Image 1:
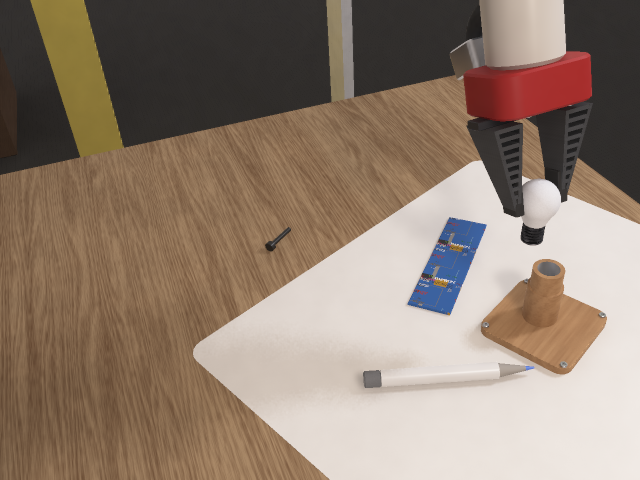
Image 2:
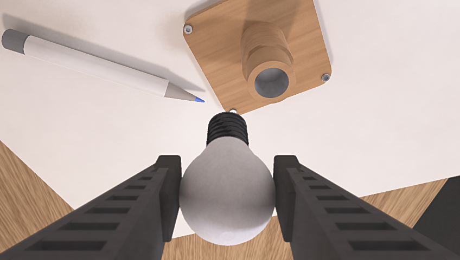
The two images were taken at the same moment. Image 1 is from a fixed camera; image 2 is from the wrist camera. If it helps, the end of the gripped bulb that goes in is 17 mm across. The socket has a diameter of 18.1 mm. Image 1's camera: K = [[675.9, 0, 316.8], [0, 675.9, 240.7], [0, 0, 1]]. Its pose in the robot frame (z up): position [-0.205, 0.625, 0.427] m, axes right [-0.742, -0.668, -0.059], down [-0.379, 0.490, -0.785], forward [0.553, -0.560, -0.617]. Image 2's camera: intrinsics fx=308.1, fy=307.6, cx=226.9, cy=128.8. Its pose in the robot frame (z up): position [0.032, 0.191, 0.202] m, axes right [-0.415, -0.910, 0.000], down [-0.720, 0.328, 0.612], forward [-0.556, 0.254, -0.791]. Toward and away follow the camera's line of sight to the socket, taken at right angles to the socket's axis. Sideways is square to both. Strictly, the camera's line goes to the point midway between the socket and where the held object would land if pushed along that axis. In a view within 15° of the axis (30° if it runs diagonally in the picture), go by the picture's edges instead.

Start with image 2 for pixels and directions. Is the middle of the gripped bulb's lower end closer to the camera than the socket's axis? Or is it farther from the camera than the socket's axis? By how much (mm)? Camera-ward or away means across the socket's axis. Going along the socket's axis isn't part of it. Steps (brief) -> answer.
Image 2: leading end at (227, 126), socket at (271, 83)
Image 1: leading end at (531, 239), socket at (548, 268)
Let g be the gap along the axis, d the offset away from image 2's camera, and s the offset to the right in image 2
s ≈ -22.7 mm
In image 2 it looks 13.2 mm out along the axis: 0.5 g + 0.86 d + 0.12 s = 13.2
In image 1 it looks 19.7 mm out along the axis: 0.77 g - 0.38 d + 0.51 s = 19.7
Solving: g = 38.7 mm, d = -4.0 mm
Answer: 4.0 mm closer
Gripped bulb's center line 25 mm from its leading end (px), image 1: (536, 212)
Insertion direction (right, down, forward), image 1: [0.06, 0.78, 0.62]
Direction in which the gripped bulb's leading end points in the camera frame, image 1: [0.06, 0.78, 0.62]
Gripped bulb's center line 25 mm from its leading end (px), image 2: (227, 169)
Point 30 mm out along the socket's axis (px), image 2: (279, 116)
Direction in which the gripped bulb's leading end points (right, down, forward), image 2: [0.00, -0.61, 0.79]
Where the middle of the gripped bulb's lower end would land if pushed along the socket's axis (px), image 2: (227, 82)
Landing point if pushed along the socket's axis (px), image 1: (524, 277)

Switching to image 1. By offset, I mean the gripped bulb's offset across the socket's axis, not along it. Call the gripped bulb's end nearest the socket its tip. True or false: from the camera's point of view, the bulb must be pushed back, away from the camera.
True

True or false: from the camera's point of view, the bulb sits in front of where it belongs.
True

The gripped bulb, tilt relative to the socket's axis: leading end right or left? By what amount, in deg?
0°
